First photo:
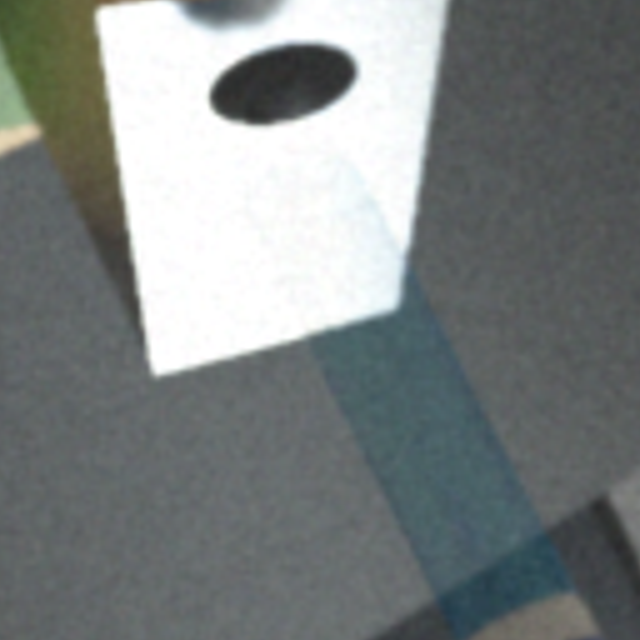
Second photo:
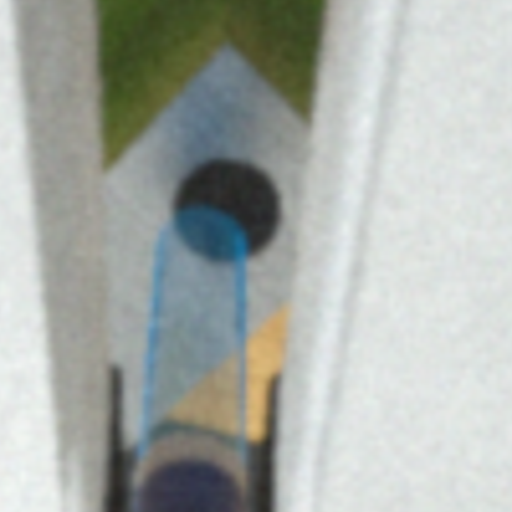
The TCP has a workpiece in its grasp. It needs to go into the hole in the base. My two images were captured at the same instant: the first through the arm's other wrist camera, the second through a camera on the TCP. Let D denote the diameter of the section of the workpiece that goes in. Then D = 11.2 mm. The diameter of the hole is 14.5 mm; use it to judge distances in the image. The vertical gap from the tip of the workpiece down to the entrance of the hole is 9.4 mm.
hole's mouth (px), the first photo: (284, 85)
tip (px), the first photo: (299, 184)
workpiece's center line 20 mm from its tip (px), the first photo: (388, 360)
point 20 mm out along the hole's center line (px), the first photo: (373, 260)
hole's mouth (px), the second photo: (227, 212)
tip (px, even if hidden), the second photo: (200, 246)
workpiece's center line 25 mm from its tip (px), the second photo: (196, 354)
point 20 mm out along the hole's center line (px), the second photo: (225, 290)
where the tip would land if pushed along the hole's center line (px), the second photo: (202, 211)
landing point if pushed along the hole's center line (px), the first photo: (258, 102)

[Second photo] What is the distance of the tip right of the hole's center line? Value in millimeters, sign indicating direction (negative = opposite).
-3.2

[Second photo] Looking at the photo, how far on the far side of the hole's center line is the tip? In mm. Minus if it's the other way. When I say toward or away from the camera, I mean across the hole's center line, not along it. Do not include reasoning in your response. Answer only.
0.0
